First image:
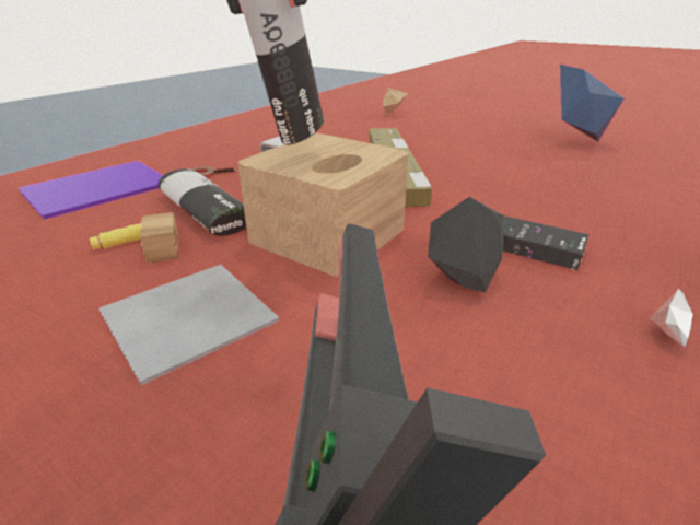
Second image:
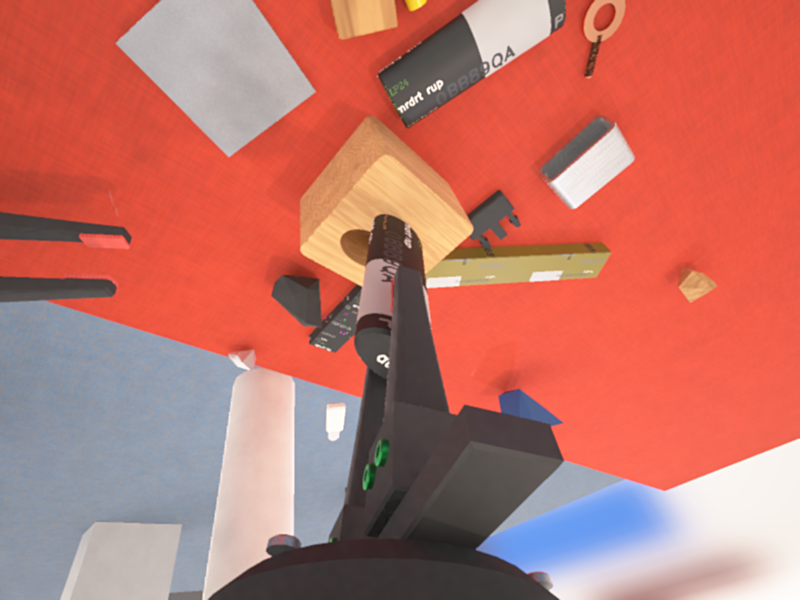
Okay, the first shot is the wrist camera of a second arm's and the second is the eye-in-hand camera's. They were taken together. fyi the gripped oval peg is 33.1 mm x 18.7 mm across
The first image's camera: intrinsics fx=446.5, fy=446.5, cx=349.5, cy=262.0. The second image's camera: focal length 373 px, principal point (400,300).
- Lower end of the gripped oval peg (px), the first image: (303,131)
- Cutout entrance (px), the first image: (337,163)
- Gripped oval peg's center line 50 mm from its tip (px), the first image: (280,40)
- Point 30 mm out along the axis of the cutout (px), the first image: (336,109)
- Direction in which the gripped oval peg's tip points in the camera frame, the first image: [0.16, 0.71, 0.69]
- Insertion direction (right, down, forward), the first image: [0.00, 0.85, 0.52]
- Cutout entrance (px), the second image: (368,249)
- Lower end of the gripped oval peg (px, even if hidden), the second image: (397,237)
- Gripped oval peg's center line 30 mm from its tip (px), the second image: (397,264)
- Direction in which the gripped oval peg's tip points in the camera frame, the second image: [0.00, -0.57, 0.82]
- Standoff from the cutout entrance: 15 mm
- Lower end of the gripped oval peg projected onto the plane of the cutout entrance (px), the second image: (392,221)
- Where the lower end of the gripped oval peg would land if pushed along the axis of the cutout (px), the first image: (304,156)

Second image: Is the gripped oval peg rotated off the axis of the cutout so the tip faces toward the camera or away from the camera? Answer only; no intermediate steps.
Away

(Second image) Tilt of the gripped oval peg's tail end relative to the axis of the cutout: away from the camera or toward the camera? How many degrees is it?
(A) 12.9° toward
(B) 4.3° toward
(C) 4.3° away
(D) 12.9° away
A

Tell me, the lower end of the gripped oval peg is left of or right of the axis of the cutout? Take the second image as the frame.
Right

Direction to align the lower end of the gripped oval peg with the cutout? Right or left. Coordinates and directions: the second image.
Left

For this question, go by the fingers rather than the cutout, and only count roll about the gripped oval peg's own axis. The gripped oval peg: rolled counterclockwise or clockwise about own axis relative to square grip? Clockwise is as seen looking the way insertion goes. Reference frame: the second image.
Clockwise

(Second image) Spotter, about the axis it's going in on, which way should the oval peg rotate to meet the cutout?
Counterclockwise

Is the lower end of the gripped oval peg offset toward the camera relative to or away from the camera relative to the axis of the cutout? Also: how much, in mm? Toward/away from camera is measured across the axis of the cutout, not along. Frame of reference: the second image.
Toward, 15 mm

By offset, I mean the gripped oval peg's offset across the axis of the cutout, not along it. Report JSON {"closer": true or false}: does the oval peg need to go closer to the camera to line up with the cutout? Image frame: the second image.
{"closer": false}

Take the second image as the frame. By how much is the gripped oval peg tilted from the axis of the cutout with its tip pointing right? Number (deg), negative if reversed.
8.7

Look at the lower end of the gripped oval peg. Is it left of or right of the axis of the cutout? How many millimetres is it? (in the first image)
Left, 19 mm

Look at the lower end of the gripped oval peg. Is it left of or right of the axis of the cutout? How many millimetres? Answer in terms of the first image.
Left, 19 mm

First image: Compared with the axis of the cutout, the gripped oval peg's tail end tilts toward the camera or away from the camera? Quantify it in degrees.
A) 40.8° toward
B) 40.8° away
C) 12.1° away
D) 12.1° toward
D

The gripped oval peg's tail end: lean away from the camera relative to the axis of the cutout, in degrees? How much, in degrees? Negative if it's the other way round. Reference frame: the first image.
-12.1
